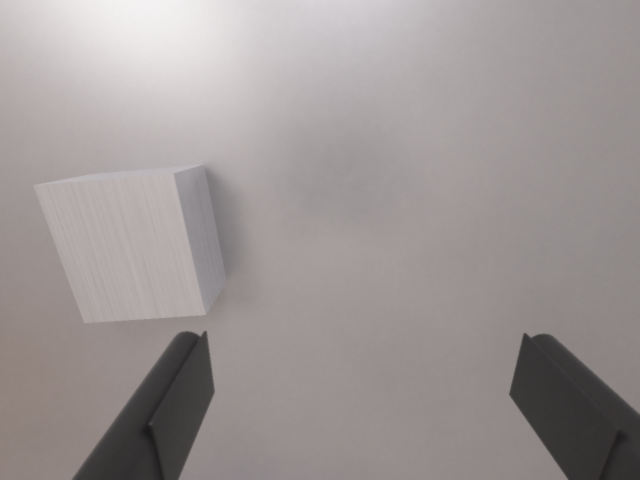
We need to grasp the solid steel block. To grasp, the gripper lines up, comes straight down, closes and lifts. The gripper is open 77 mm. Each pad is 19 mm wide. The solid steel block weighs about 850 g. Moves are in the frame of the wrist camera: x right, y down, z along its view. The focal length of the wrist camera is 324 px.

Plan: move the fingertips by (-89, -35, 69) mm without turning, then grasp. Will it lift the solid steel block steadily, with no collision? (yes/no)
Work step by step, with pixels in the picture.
Open fingertips: (70, 232) and (234, 232)
Their height above the table: 12 mm
Way in: clear.
The fingers overlap it by 21 mm from their tips.
Width at the pads: 55 mm
Once gripped, the pads press on it head-on.
Weight: about 850 g
Center of mass: (145, 241), 3 mm horizontally from the middle of where it's gripped
The pads can hold that.
Answer: yes
